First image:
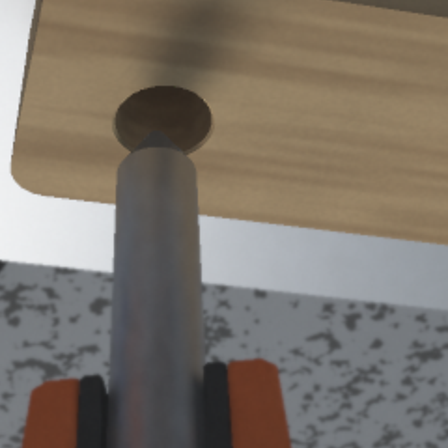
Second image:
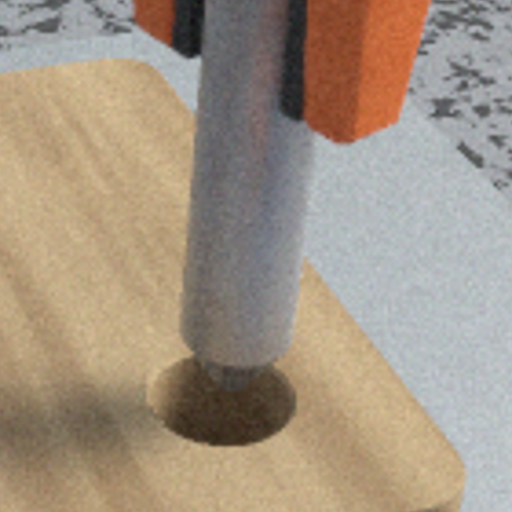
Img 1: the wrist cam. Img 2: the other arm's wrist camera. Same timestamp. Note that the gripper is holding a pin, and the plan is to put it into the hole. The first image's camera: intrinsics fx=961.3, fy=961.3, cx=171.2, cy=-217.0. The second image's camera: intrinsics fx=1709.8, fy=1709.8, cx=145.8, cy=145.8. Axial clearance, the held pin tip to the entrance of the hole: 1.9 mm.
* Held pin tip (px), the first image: (156, 136)
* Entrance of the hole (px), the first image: (163, 123)
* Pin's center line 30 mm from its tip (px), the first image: (157, 378)
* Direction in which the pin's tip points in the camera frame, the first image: [-0.02, -0.47, 0.88]
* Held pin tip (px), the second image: (230, 383)
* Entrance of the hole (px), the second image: (221, 395)
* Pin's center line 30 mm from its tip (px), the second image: (261, 83)
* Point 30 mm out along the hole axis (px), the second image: (247, 98)
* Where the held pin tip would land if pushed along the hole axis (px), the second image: (228, 401)
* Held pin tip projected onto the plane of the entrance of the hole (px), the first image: (156, 124)
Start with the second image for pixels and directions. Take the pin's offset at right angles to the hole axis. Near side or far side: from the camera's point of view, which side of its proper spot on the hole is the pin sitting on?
Near side
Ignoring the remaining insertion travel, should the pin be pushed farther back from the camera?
Yes.
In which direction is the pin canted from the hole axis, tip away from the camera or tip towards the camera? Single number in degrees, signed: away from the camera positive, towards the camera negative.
0
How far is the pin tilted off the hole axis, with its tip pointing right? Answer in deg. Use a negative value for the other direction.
0
